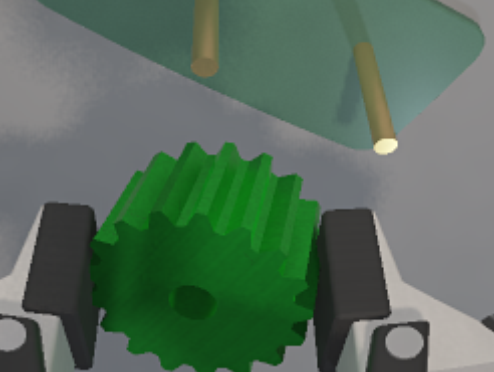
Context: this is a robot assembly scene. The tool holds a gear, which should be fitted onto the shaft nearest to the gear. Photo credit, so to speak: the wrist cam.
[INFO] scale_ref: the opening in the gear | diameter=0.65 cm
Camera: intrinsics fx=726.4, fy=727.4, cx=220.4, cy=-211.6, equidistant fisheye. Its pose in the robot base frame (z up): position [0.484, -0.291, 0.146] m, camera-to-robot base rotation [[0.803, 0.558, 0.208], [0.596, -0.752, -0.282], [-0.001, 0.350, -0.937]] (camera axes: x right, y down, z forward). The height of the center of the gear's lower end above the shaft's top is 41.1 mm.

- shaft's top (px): [204, 67]
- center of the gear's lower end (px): [221, 226]
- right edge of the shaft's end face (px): [218, 67]
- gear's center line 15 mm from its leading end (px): [199, 286]
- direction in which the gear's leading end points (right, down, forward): [0.20, -0.03, 0.98]
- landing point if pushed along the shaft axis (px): [221, 54]

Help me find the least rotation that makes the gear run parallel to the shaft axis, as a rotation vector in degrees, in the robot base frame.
[8, 20, 0]

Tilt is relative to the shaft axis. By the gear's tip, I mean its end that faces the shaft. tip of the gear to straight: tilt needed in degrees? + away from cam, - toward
-18°

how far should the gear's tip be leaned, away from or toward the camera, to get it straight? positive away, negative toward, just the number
-18°

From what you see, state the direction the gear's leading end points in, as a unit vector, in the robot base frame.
[0.35, -0.13, -0.93]

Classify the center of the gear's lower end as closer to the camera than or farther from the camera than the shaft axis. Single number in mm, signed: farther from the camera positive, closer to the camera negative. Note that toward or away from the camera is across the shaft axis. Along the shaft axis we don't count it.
-3.5

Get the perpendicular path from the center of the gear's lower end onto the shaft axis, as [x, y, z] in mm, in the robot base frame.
[-0.6, -4.7, 0.0]

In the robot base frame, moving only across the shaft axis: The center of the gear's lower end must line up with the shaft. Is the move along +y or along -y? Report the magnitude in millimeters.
-y, 4.7 mm

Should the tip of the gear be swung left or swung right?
It should be swung left.

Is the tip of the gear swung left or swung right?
It's swung right.

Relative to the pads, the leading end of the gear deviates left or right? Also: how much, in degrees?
right, 12°
